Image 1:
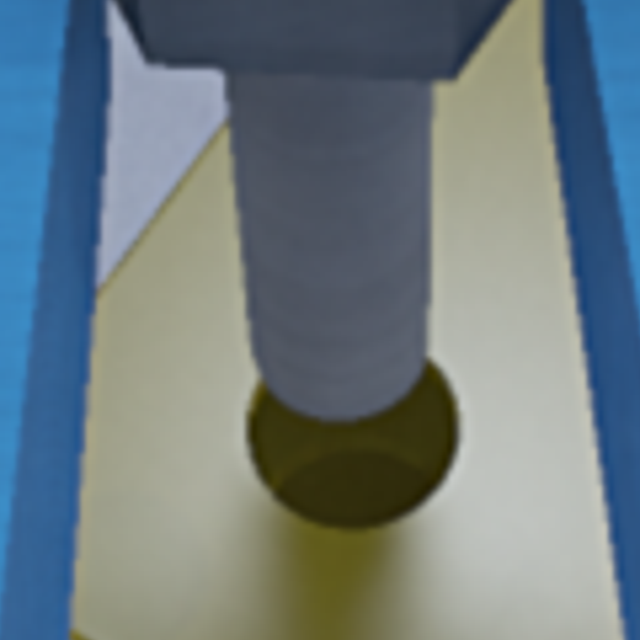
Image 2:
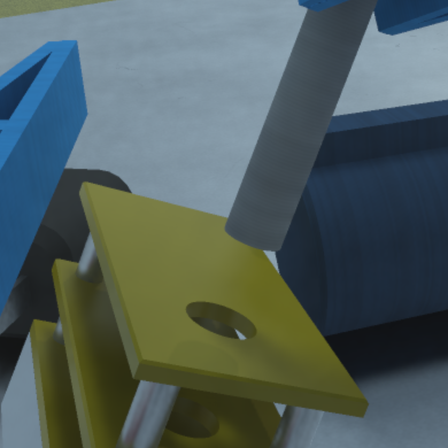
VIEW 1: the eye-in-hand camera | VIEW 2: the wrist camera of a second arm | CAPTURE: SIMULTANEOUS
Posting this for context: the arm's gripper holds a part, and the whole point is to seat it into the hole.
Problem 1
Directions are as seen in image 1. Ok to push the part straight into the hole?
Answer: Yes. It's lined up and straight, so guide it straight in.
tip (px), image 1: (339, 333)
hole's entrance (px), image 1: (353, 427)
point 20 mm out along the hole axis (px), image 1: (347, 267)
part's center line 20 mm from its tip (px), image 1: (331, 152)
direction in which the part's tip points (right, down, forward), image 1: [0.00, 0.43, 0.90]
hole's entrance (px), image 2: (221, 319)
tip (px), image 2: (252, 237)
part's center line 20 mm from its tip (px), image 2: (304, 102)
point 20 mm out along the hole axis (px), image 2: (272, 188)
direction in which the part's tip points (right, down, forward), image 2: [-0.36, 0.92, 0.13]
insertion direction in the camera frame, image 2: [-0.36, 0.92, 0.13]
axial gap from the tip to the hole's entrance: 12.7 mm
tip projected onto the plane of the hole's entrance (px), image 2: (220, 321)
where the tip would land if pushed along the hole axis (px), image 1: (343, 431)
